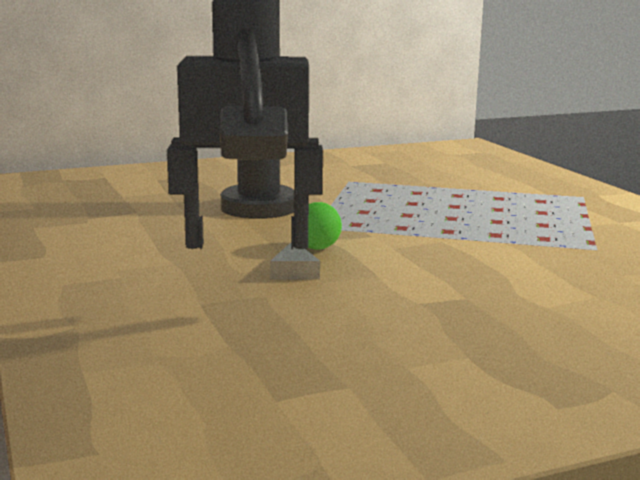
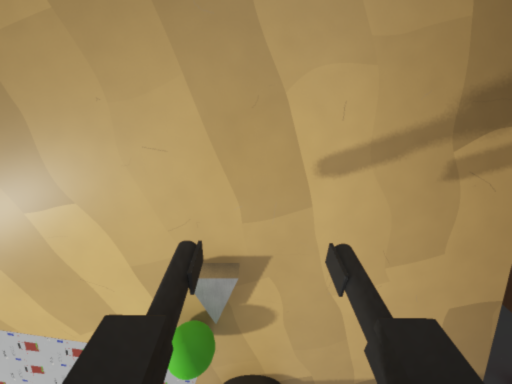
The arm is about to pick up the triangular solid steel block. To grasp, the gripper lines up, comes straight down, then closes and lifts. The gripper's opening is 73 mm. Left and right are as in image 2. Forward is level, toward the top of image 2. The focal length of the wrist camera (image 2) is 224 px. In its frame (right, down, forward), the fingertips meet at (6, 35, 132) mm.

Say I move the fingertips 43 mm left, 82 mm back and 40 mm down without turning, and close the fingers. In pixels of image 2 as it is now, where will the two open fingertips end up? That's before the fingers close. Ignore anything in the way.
(174, 291) and (254, 292)

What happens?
It's held firmly, and lifts cleanly.
